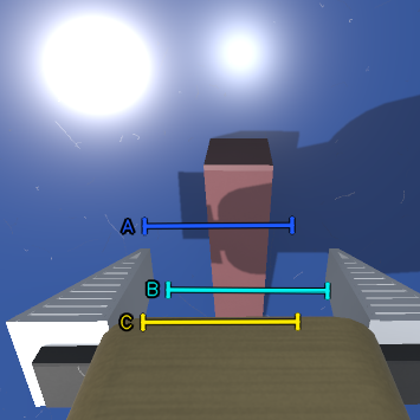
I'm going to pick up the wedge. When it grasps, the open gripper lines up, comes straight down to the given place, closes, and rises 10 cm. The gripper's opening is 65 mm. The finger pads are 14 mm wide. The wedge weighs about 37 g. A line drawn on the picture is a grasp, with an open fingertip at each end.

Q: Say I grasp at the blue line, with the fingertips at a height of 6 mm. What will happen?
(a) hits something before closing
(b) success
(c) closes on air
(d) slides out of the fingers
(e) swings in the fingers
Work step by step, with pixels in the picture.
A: Open fingertips: (144, 226) and (292, 225)
Way in: clear.
The fingers overlap it by 16 mm from their tips.
Width at the pads: 23 mm
Once gripped, the pads press on it head-on.
Weight: about 37 g
Center of mass: (238, 231), 0 mm horizontally from the middle of where it's gripped
The pads can hold that.
Answer: b
